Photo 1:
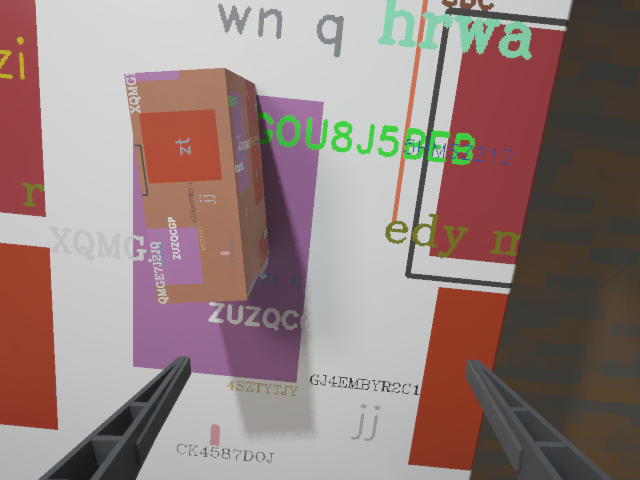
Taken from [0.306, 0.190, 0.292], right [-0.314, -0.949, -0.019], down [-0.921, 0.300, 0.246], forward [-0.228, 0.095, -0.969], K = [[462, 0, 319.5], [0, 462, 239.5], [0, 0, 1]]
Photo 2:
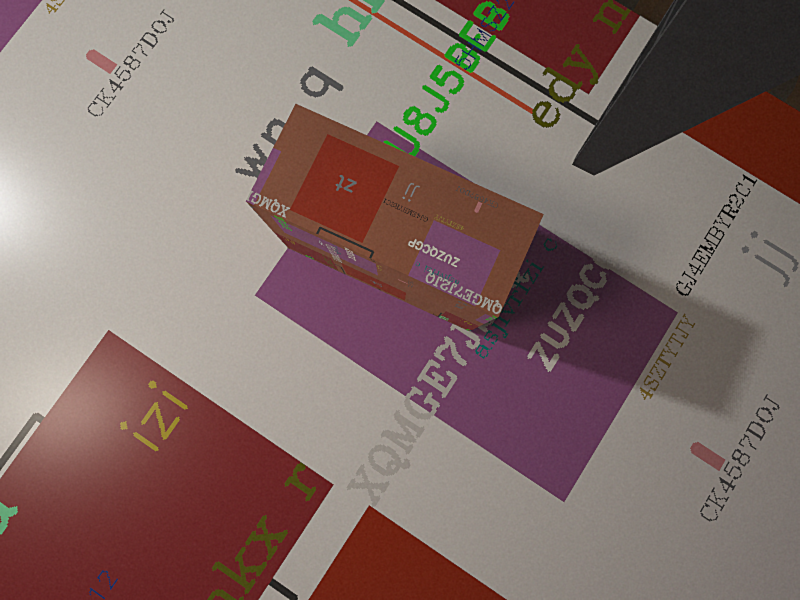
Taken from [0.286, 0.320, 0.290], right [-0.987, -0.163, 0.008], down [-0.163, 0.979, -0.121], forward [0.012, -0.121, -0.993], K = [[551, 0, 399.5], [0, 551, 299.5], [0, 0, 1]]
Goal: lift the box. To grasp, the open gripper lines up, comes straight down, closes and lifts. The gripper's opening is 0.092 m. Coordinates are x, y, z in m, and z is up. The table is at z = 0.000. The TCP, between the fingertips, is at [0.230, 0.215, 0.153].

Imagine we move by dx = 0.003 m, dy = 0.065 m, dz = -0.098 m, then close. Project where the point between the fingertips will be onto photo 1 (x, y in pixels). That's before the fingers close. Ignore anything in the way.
[214, 302]

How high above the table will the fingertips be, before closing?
0.054 m

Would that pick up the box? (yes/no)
no
